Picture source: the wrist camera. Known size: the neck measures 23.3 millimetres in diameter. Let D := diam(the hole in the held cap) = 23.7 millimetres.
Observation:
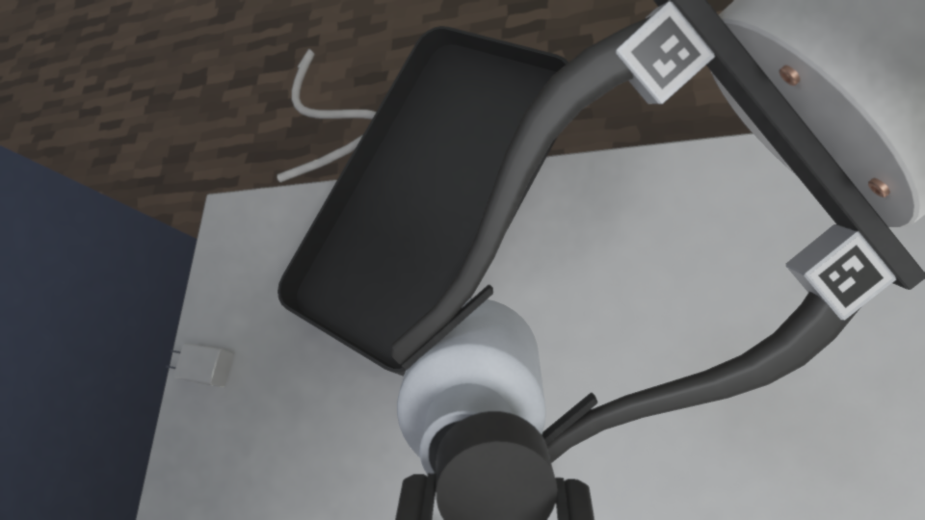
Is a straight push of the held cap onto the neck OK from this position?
Not yet. Swing the held cap's back end 5 degrees to the left, pivoting on its leading end. Shift the held cap 6 mm to the left. Then guide it straight on.
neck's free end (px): (467,455)
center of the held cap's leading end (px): (492,460)
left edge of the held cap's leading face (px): (436,459)
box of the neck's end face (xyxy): [421, 414, 513, 495]
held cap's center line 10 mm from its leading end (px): (495,486)
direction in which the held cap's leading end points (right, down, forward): [-0.03, -0.30, 0.95]
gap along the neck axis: 1 mm
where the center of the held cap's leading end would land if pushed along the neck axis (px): (492,456)
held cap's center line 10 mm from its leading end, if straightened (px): (491,484)
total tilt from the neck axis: 5 degrees
